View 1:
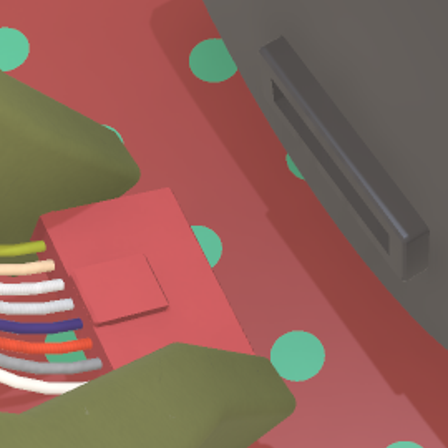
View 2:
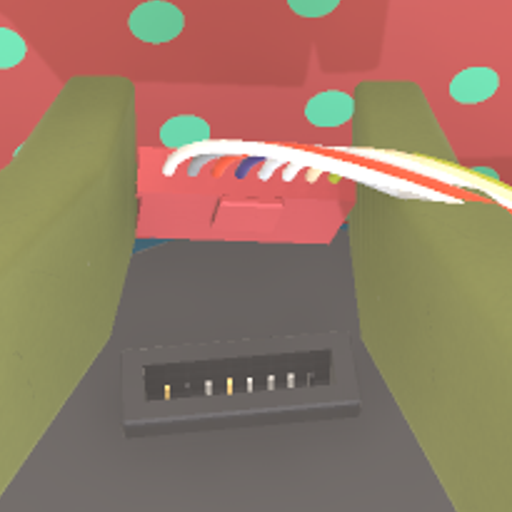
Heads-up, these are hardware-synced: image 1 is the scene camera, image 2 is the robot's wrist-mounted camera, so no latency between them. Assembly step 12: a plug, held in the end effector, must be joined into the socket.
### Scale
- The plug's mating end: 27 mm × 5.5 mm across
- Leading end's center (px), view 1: [207, 280]
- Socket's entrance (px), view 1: [330, 166]
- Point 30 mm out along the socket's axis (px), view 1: [130, 283]
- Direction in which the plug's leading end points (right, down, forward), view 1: [0.79, -0.25, 0.57]
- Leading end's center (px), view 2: [233, 222]
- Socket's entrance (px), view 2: [239, 374]
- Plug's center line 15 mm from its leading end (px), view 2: [247, 185]
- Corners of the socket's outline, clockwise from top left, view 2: [142, 365], [331, 349], [337, 383], [143, 401]
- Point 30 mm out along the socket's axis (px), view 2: [237, 238]
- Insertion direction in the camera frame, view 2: [-0.03, 0.74, 0.67]
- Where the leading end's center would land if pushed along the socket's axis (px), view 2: [234, 309]
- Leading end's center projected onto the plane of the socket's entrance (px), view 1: [332, 206]
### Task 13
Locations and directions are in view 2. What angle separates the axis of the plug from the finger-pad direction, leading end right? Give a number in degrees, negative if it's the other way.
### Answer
-9
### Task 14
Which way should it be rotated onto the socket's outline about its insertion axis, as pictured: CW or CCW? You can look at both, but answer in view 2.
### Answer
CCW
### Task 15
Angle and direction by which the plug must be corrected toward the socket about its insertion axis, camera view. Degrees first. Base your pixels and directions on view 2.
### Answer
4° counterclockwise
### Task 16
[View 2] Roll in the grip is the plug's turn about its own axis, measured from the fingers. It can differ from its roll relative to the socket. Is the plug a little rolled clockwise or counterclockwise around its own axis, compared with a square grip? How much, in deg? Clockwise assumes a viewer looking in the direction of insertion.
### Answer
Counterclockwise, 1°
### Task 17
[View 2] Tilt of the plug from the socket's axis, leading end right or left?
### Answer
Left
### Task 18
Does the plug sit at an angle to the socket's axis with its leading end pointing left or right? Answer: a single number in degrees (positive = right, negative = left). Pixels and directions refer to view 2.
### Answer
-8
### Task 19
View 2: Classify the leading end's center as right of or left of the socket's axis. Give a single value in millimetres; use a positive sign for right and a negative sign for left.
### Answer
-1
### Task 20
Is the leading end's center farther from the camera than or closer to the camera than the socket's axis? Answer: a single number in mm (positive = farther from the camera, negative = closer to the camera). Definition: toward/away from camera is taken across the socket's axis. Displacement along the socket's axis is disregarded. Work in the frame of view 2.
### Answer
12
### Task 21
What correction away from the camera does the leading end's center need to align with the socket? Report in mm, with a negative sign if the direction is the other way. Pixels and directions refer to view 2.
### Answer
-12
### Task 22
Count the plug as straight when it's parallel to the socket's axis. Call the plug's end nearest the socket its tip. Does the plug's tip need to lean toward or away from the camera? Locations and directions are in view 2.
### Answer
It needs to lean toward the camera.
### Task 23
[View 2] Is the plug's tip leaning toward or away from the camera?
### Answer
It's leaning away from the camera.
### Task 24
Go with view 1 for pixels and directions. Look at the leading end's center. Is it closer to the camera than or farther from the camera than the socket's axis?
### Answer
Farther
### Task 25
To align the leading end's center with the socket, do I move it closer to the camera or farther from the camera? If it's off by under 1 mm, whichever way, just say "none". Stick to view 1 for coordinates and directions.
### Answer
Closer
